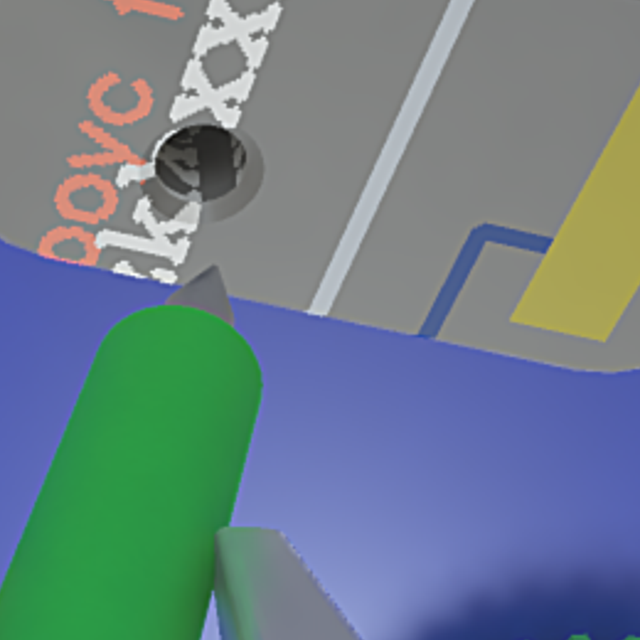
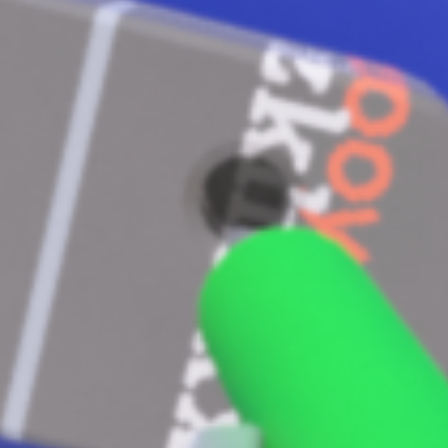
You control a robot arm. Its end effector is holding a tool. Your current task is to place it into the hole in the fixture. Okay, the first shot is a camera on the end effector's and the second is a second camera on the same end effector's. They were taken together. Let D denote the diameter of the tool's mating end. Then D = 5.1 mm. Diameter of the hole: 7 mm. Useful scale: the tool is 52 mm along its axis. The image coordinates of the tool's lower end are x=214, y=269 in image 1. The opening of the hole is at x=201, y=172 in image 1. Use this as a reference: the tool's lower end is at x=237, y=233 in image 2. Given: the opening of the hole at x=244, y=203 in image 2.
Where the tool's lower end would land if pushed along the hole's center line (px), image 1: x=203, y=168

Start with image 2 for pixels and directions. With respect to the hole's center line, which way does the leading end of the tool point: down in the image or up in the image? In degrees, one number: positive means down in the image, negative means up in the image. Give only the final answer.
-9.5

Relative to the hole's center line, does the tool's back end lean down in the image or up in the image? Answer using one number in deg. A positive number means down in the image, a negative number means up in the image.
9.5
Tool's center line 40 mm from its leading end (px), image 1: x=102, y=609
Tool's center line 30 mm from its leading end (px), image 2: x=338, y=400
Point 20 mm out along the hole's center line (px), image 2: x=234, y=244
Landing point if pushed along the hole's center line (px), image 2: x=243, y=208

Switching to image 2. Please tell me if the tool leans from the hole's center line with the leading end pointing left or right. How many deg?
Left, 12.7 degrees

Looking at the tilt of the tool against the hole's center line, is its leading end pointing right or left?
Left
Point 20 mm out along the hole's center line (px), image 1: x=218, y=341

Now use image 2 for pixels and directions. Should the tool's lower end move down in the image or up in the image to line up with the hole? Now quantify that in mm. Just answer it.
Up, 0.4 mm

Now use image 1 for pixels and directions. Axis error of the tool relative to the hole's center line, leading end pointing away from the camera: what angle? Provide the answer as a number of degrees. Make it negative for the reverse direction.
11.5

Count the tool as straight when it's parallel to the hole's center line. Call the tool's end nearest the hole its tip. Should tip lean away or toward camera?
toward
